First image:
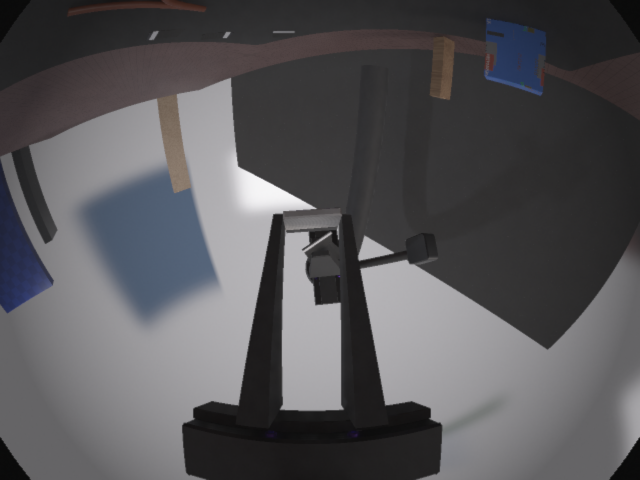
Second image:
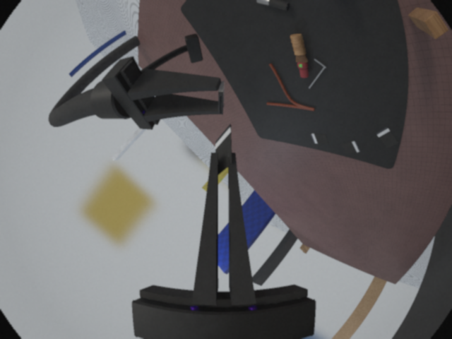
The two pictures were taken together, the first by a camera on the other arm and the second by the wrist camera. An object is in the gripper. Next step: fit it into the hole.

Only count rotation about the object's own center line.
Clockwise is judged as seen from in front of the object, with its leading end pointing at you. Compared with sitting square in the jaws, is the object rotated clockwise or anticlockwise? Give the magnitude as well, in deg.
Anticlockwise, 28.6°
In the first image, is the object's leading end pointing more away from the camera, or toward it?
Toward
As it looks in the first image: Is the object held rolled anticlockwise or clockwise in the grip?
Anticlockwise
